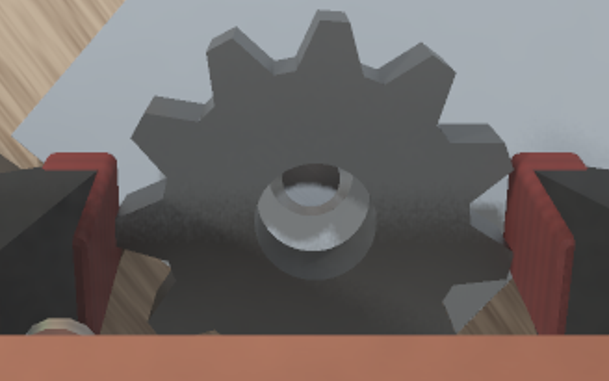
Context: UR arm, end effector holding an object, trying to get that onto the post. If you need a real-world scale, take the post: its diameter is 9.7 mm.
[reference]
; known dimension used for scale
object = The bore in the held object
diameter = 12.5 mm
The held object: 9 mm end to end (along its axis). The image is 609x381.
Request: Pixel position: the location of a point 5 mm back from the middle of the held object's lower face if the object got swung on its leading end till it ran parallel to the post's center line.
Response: (314,210)
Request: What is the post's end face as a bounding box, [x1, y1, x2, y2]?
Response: [282, 151, 339, 206]
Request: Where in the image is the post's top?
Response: (311,178)
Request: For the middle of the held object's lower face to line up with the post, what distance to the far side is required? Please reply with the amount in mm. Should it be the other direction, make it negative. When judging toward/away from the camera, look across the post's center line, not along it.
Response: -1
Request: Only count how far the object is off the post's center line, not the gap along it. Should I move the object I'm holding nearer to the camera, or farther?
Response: I should move it nearer.
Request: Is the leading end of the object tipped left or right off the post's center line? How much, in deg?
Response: 1° right
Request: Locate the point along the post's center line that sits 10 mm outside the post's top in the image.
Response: (314,203)
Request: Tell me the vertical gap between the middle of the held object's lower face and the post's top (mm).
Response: 4
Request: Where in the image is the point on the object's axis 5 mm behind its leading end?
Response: (314,210)
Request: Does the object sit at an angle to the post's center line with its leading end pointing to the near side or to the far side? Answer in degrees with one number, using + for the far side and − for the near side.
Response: 0
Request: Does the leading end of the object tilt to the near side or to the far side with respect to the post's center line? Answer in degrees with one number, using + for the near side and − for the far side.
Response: 0
